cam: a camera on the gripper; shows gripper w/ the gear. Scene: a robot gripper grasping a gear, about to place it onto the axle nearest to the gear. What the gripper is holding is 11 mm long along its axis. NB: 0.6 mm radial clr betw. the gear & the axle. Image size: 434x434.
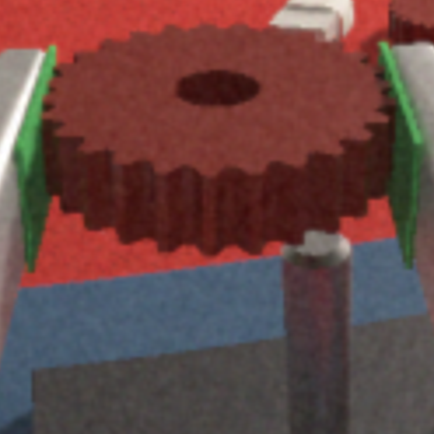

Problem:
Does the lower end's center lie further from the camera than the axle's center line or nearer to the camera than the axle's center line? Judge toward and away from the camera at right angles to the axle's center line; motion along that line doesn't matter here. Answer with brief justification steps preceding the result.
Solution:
Lower end at [217, 162], axle at [315, 240]
Gap along the axis ≈ 18.2 mm
Pushed straight on, it lands at [226, 271]
Its miss has a component of 25.8 px nearer to the camera
Scale that way ≈ 3.73 px/mm
Offset = 25.8 / 3.73 = 6.9 mm
=> Nearer
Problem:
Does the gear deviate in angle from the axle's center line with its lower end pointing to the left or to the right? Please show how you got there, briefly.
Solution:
Lower end at [217, 162]
10 mm back along its center line: [217, 96]
If it were straight, that would be at [212, 96]
The difference has a component of 4.3 px to the right
At about 7.52 px/mm, that's 4.3 / 7.52 = 0.6 mm
Its top leans asin(0.6 / 10) = 3° that way, so its lower end points to the left
=> Left
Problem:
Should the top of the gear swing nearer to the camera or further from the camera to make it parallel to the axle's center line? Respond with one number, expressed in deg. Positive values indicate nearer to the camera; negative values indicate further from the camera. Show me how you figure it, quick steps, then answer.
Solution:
Lower end at [217, 162]
10 mm back along its center line: [217, 96]
If it were straight, that would be at [212, 96]
The difference has a component of 0.1 px further from the camera
At about 3.23 px/mm, that's 0.1 / 3.23 = 0.0 mm
Its top leans asin(0.0 / 10) = 0° that way
=> 0
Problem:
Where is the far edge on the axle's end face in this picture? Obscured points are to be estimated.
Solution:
[314, 227]
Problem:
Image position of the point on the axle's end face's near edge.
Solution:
[317, 254]
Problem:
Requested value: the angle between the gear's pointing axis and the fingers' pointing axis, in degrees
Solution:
90 degrees
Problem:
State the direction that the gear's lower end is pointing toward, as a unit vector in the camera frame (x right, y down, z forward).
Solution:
[0.02, 0.95, 0.30]
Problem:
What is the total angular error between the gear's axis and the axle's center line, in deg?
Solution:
3 degrees
